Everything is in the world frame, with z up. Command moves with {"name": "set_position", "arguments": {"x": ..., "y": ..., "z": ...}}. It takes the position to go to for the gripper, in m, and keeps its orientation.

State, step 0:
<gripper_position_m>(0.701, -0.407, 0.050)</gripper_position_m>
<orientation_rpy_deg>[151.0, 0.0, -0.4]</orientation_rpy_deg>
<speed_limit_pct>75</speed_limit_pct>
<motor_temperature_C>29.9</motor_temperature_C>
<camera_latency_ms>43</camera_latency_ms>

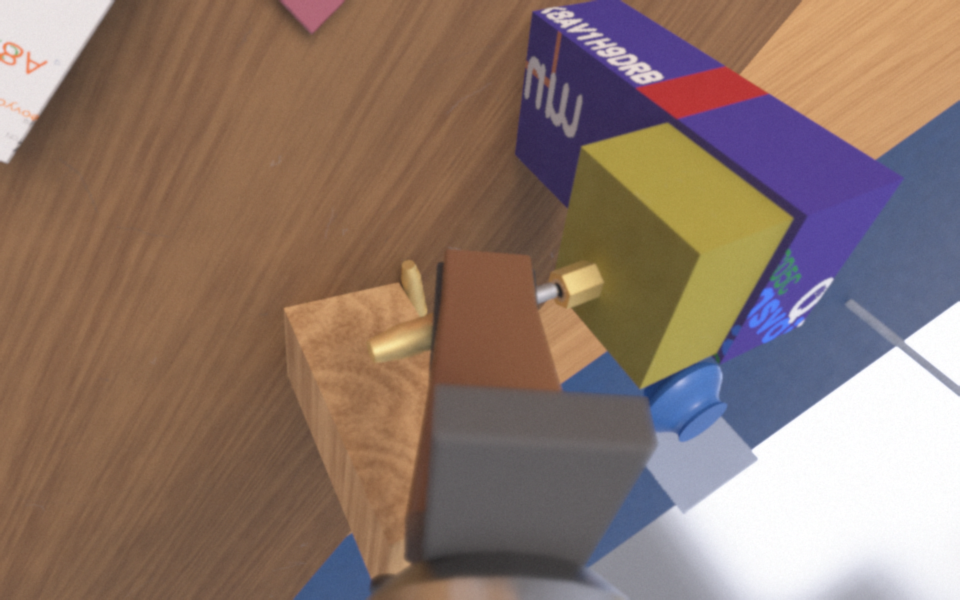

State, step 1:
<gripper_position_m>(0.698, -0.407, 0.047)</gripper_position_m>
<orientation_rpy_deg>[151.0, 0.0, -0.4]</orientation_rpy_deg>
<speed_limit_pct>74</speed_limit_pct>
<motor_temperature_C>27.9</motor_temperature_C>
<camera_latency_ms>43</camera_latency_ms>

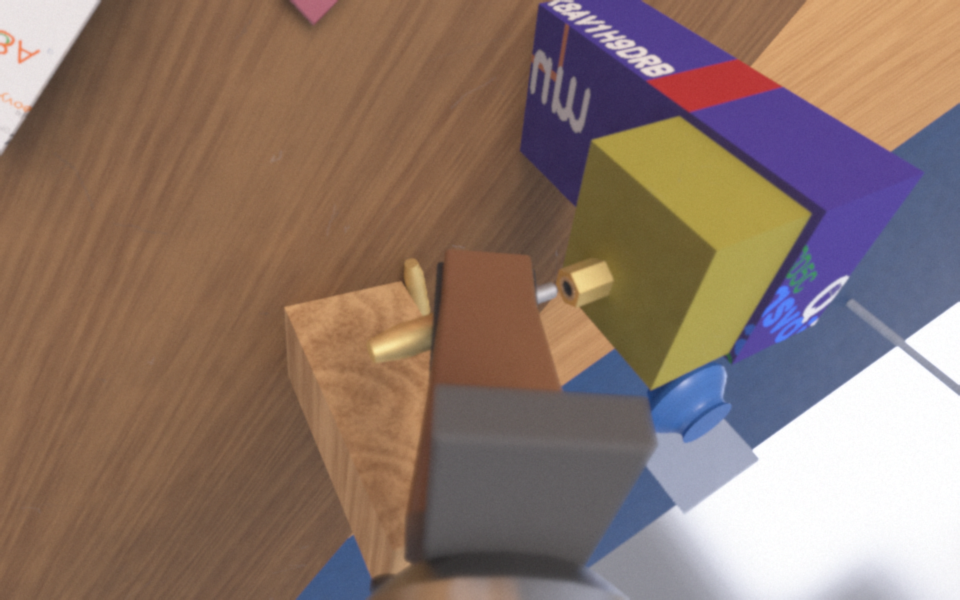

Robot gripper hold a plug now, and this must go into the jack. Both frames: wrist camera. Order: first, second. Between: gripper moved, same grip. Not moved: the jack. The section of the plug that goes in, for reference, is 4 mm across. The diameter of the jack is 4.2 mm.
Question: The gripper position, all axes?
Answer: (0.698, -0.407, 0.047)
